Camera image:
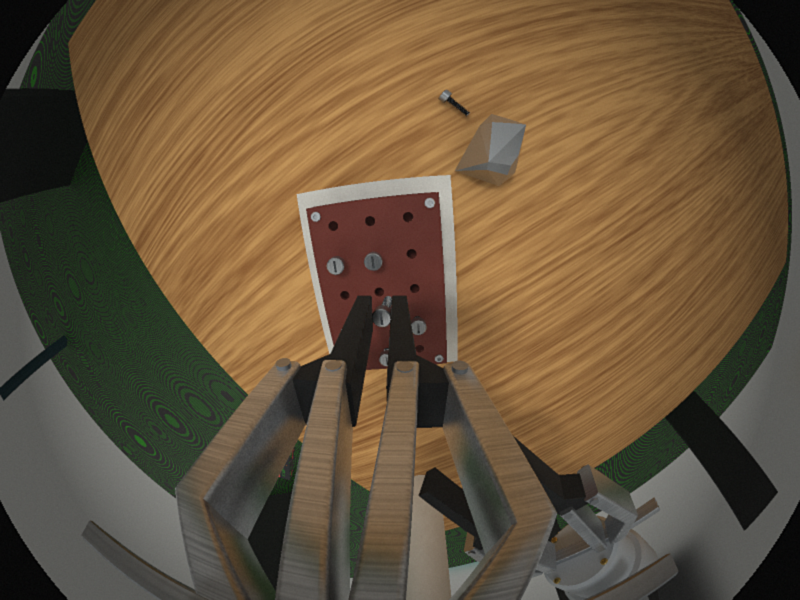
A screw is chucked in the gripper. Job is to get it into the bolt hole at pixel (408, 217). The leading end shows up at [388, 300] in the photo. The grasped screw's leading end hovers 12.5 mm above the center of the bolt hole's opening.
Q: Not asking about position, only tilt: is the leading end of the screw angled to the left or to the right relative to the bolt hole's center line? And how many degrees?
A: Right, 6°

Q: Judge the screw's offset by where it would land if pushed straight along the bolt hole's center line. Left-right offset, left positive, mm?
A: 10.6 mm

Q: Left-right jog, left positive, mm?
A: -10.6 mm

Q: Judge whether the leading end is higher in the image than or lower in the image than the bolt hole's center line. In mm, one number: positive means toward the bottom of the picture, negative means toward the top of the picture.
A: 43.1
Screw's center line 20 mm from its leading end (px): [382, 316]
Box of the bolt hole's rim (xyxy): [402, 211, 413, 222]
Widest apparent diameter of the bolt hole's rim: 11 px
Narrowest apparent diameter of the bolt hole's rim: 10 px
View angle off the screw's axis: 24°
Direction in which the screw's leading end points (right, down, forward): [0.11, -0.38, 0.92]
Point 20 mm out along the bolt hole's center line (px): [409, 221]
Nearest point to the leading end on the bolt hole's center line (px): [408, 219]
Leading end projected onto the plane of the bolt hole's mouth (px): [389, 291]
